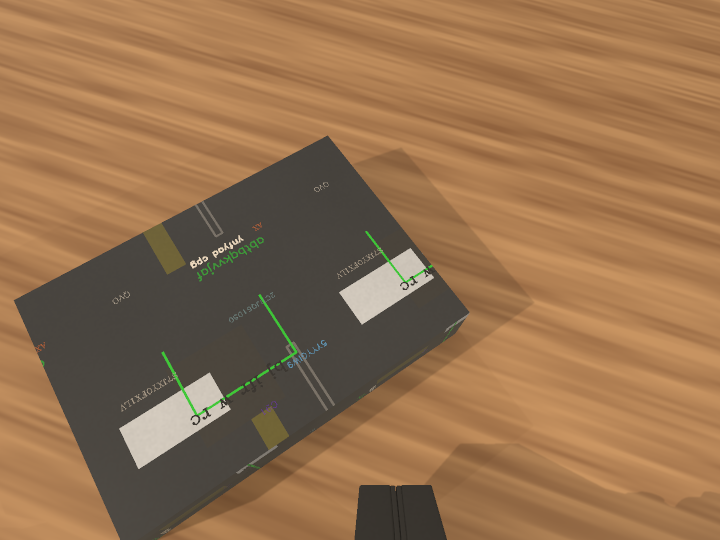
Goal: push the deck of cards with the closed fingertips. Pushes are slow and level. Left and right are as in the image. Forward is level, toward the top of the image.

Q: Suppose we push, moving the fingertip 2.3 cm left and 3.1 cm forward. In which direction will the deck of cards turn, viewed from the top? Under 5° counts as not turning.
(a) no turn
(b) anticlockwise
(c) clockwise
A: a

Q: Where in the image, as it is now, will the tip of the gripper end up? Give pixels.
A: (290, 368)

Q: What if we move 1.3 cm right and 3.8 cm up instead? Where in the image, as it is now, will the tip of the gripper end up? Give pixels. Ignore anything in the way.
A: (510, 536)
